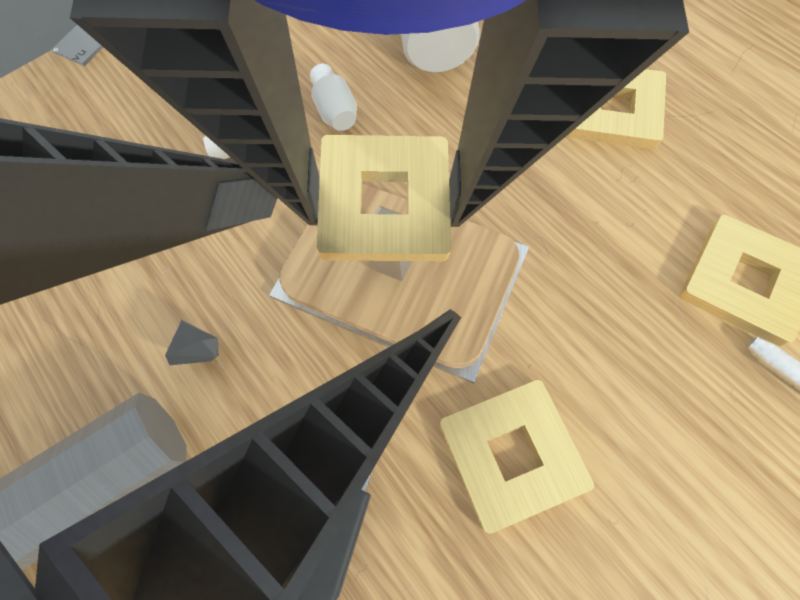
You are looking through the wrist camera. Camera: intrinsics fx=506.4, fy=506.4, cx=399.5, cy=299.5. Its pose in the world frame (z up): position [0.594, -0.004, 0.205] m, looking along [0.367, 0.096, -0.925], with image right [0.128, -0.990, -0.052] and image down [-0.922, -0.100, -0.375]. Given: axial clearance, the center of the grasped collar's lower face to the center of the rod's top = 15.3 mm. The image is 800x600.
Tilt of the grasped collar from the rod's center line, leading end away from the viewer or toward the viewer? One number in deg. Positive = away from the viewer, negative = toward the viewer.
7
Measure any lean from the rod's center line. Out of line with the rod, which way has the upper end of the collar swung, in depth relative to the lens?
Toward the lens
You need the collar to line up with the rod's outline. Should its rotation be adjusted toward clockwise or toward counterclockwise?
It should be adjusted toward clockwise.
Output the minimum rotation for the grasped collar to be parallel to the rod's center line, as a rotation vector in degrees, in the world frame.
[-6, 5, 0]
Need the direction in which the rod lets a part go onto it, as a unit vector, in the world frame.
[0.00, 0.00, -1.00]
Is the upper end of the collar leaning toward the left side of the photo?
No
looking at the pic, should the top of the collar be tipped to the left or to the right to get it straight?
left
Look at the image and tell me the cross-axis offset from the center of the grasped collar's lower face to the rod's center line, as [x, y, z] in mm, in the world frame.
[-0.1, -0.2, 0.0]
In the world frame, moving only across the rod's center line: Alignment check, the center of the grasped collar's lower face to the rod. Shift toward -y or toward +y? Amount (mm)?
0.2 mm -y
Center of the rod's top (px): (388, 225)
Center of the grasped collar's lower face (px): (384, 202)
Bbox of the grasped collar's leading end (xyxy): [319, 146, 448, 261]
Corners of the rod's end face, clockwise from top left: (381, 208), (408, 218), (395, 243), (367, 232)
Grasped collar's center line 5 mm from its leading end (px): (384, 195)
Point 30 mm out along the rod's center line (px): (381, 176)
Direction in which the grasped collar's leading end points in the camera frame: [-0.03, 0.27, 0.96]
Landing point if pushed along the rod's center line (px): (387, 224)
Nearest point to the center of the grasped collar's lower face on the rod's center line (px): (385, 202)
